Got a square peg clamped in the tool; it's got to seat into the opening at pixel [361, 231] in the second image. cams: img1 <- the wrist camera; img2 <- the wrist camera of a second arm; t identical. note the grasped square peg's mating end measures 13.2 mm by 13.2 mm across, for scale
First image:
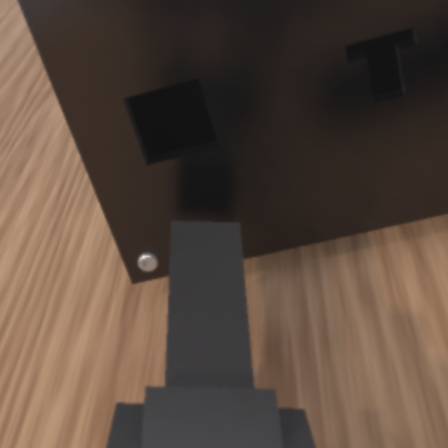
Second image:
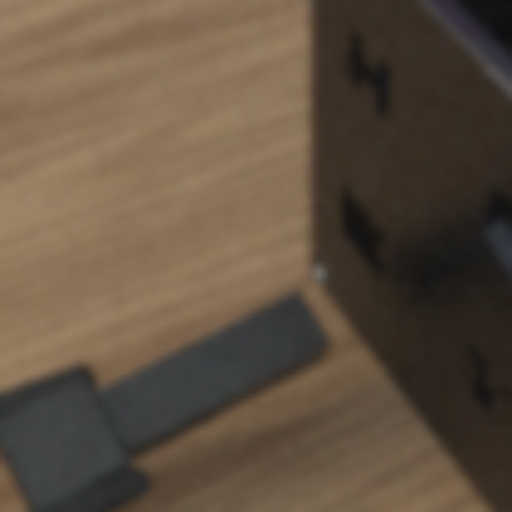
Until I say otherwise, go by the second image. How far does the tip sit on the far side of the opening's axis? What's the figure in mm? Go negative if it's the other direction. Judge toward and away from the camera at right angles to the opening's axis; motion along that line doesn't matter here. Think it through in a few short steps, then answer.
The second image: tip at [311, 325], opening at [361, 231]
The first image: tip at [204, 248], opening at [171, 123]
Let g be the gap along the axis, d the offset away from the second image's camera, and s the offset downward in the second image
s ≈ 12.6 mm
In the second image it looks 17.3 mm out along the axis: 0.93 g + 0.36 d - 0.01 s = 17.3
In the first image it looks 23.8 mm out along the axis: 0.42 g + 0.89 d + 0.18 s = 23.8
Solving: g = 11.5 mm, d = 18.8 mm
Answer: 18.8

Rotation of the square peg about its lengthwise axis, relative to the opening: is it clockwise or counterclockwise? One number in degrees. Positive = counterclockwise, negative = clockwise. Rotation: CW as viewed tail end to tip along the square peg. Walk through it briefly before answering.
Across its tip, its midline runs from [295, 298] to [328, 352]
Matched to the opening, that would run from [295, 303] to [328, 348]
So it's rolled about 18° clockwise
Answer: -18

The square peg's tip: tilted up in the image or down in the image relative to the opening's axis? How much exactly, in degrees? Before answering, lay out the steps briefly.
Tip at [311, 325]
50 mm back along its center line: [89, 440]
If it were straight, that would be at [87, 435]
The difference has a component of 5.8 px down in the image
At about 5.21 px/mm, that's 5.8 / 5.21 = 1.1 mm
Its tail end leans asin(1.1 / 50) = 1° that way, so its tip points up in the image
Answer: Up, 1°

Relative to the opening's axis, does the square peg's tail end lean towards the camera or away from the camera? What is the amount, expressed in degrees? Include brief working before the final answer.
If it were straight, the square peg would be seen about 73° from end-on
It's seen about 74° from end-on
Its tail end leans 74 - 73 = 1° away from the camera, so its tip points towards the camera
Answer: Away, 1°

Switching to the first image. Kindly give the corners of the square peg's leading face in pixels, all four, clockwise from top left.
[171, 220], [239, 222], [235, 276], [170, 274]

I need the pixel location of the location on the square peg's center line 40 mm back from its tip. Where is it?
[207, 400]

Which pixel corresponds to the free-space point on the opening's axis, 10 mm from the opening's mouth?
[169, 146]

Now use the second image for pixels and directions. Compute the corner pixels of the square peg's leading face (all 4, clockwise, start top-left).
[299, 287], [332, 342], [323, 362], [292, 309]

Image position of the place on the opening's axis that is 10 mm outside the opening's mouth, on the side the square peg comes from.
[317, 252]

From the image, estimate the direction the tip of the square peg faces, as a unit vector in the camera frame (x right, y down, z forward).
[0.84, -0.44, 0.33]

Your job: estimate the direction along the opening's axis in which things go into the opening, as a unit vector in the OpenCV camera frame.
[0.84, -0.41, 0.35]

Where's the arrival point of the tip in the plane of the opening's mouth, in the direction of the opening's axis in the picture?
[358, 302]

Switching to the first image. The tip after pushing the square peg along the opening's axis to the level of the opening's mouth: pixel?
[204, 218]
